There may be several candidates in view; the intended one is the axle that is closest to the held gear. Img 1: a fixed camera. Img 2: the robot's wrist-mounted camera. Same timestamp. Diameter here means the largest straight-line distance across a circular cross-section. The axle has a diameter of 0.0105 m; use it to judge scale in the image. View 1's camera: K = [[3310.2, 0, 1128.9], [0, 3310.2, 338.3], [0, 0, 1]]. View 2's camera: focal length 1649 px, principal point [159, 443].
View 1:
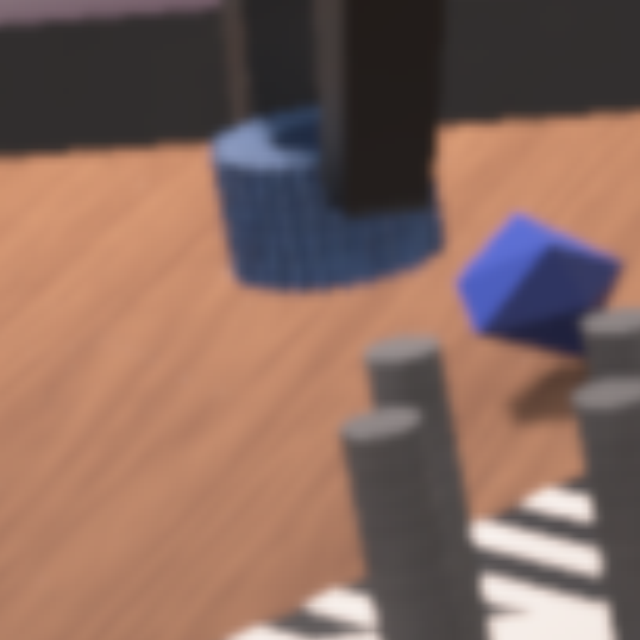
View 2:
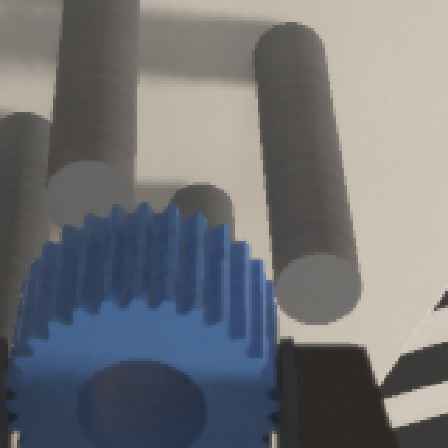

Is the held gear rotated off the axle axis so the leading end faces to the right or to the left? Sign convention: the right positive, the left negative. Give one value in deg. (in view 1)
-0.6
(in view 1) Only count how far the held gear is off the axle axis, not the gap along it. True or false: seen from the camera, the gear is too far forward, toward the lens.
False
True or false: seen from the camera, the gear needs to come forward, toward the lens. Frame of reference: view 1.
True
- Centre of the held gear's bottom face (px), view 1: [340, 257]
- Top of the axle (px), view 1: [379, 422]
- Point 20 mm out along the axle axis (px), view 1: [352, 275]
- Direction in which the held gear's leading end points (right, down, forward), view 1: [0.08, 0.93, 0.36]
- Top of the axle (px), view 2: [89, 200]
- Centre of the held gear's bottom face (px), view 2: [148, 312]
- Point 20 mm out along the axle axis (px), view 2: [83, 302]
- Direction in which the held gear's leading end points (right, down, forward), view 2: [0.04, -0.65, 0.76]
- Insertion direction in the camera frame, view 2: [0.00, -0.65, 0.76]
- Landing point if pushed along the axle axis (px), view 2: [149, 206]
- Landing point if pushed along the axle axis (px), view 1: [367, 407]
